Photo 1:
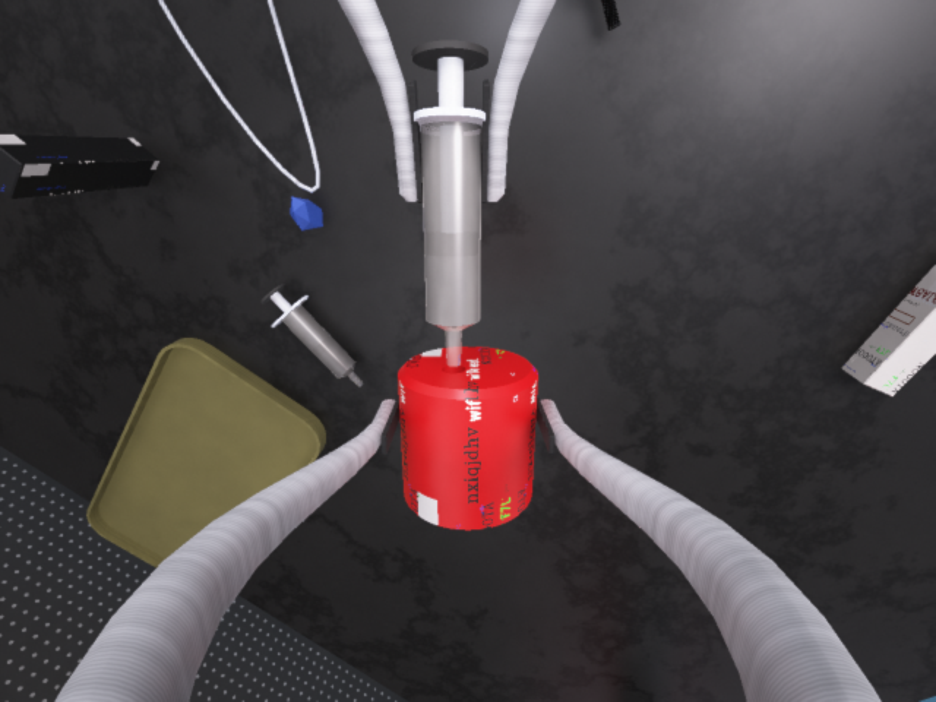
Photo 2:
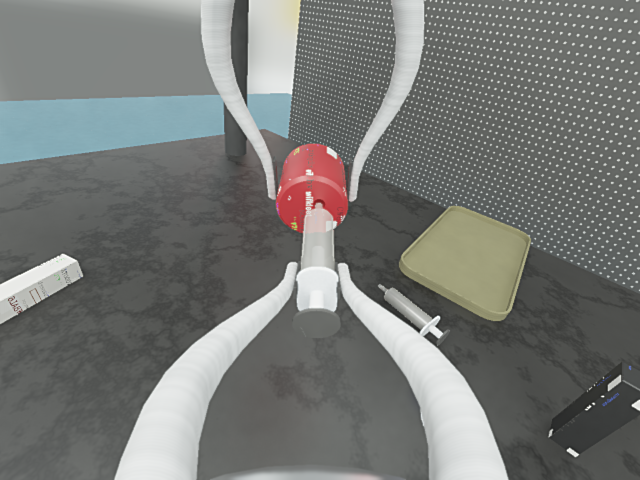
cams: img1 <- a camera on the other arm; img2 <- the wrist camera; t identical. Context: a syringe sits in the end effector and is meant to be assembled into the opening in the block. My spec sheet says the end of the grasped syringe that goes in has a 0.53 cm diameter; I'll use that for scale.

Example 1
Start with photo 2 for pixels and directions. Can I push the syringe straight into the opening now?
Yes. It's lined up and straight, so slide it straight in.
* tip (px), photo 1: (453, 364)
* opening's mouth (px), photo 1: (453, 369)
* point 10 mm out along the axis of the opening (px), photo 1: (453, 337)
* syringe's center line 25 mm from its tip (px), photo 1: (452, 282)
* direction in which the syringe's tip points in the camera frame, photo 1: [0.00, 0.95, 0.31]
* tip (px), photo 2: (319, 205)
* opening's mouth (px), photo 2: (319, 204)
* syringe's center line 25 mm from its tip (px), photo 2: (318, 232)
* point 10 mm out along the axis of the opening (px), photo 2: (318, 214)
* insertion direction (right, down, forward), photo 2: [0.01, -0.66, 0.75]
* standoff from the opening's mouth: 2 mm
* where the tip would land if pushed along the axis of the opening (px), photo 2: (319, 204)
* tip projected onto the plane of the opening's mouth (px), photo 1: (453, 369)
